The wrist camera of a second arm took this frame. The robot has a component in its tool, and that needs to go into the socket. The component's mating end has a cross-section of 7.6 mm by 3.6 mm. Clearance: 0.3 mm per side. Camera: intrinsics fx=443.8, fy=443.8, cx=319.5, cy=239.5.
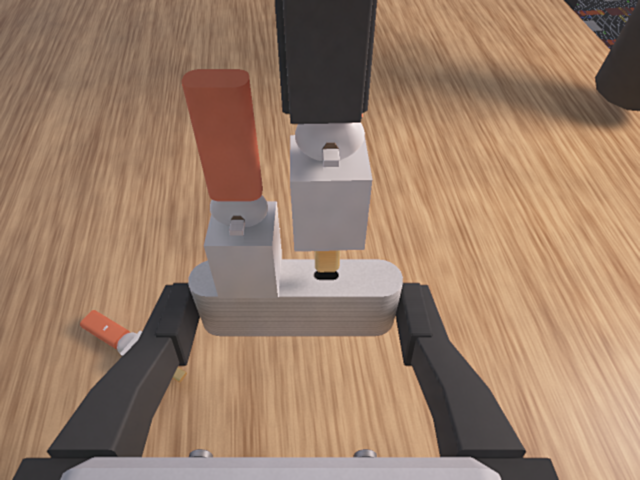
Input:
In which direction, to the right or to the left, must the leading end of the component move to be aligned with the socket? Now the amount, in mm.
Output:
Left, 0.2 mm
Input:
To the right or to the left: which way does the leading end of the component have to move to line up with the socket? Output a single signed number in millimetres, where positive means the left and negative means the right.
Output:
0.2
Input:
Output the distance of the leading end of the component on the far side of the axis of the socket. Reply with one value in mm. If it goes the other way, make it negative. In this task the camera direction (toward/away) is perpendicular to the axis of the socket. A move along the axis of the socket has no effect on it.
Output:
-2.6
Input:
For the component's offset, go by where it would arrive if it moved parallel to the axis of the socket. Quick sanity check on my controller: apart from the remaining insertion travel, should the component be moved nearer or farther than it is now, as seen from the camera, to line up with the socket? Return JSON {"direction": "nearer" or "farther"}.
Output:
{"direction": "farther"}
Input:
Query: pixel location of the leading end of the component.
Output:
(327, 267)
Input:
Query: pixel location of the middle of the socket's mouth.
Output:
(326, 275)
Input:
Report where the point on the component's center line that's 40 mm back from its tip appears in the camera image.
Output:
(329, 159)
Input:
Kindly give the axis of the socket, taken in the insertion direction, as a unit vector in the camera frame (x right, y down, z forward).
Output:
[0.00, 0.68, 0.73]
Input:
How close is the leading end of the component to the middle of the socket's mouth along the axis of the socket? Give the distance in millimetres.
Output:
7.1 mm
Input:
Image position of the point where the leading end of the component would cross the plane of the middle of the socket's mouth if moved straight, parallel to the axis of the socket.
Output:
(326, 281)
